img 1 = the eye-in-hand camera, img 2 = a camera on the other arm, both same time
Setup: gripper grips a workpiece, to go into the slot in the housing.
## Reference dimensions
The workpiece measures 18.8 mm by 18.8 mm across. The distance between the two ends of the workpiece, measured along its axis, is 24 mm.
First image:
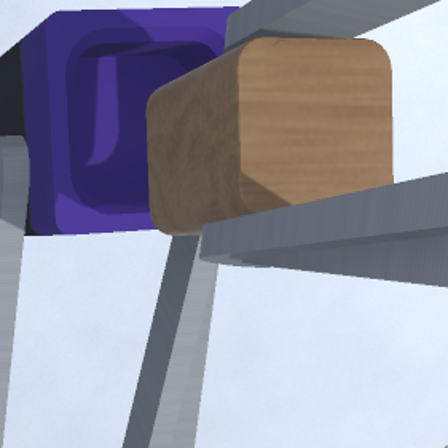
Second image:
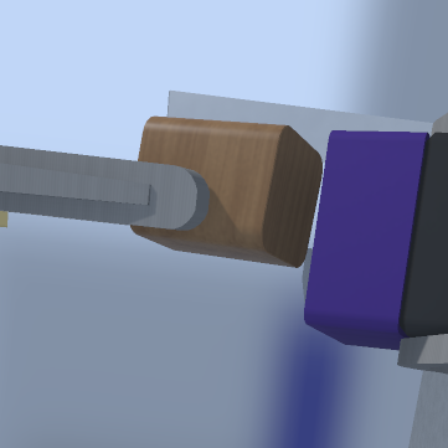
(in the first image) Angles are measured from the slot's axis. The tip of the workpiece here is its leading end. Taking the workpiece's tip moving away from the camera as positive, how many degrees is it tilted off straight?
-5°
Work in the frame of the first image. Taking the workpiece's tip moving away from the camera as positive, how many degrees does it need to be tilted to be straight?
5°
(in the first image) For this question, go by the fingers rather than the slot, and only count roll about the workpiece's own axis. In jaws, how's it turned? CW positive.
-9°
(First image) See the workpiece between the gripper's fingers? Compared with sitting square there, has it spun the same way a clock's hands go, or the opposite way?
It has spun the opposite way to a clock's hands, by 9°.
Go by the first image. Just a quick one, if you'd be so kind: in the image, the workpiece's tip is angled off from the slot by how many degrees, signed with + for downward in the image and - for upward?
+3°
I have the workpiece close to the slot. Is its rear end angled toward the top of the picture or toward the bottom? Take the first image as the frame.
Top
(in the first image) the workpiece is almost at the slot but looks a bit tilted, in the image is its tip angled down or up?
its tip is angled down.
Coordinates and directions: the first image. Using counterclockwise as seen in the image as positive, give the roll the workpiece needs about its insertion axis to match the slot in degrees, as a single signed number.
2
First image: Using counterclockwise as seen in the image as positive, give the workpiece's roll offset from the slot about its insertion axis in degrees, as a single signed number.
-2
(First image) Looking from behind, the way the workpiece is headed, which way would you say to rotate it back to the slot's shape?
Counterclockwise.
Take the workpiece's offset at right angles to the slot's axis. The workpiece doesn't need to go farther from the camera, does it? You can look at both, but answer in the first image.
No, it doesn't.
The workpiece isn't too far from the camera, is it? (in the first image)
Yes, it is.
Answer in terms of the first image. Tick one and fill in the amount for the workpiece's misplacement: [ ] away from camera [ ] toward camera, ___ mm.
Away from camera, 4 mm
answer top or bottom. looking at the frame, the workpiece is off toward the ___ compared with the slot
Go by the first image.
bottom
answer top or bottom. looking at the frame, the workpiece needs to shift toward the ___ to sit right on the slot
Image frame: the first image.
top
